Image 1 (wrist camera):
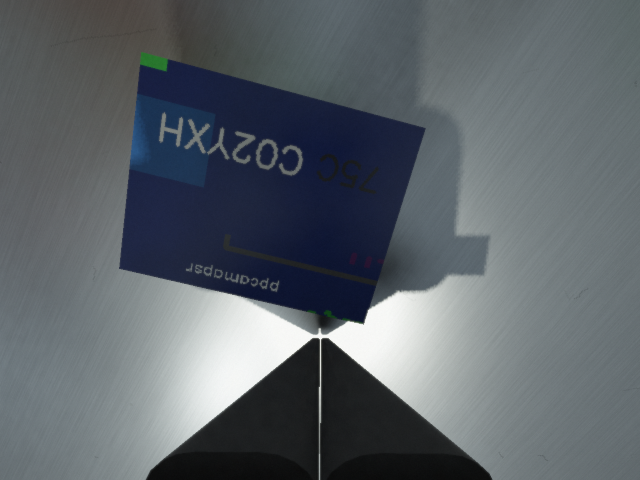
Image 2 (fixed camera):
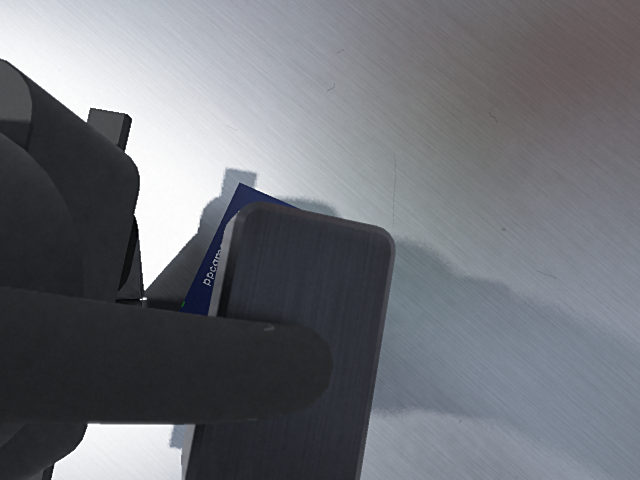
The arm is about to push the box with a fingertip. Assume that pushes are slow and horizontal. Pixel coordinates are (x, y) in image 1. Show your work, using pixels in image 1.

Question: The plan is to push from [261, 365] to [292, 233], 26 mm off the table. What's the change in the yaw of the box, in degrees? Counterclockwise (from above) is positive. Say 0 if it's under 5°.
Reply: Center of mass: [273, 194]
Looking along the push, its line passes 8 mm right of the center of mass.
Pushing on the right turns it counterclockwise.
Answer: 18
